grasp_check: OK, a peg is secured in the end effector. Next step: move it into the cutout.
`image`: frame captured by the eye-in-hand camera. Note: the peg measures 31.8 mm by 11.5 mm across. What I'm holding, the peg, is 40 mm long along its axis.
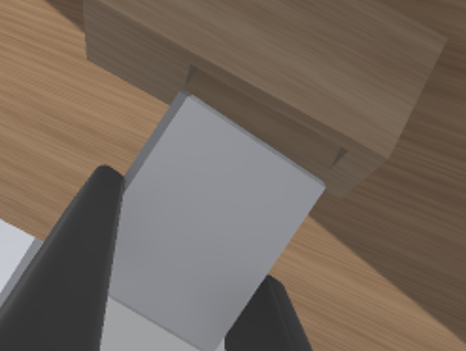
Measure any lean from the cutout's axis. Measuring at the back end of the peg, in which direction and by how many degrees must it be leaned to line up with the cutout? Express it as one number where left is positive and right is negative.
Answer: -4.4°
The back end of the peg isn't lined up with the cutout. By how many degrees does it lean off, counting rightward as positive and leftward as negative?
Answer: -4.4°
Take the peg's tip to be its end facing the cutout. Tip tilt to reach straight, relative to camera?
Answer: 20.2° away from the camera.
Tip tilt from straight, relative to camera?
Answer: 20.2° toward the camera.
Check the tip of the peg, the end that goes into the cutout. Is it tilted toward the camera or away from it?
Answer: Toward the camera
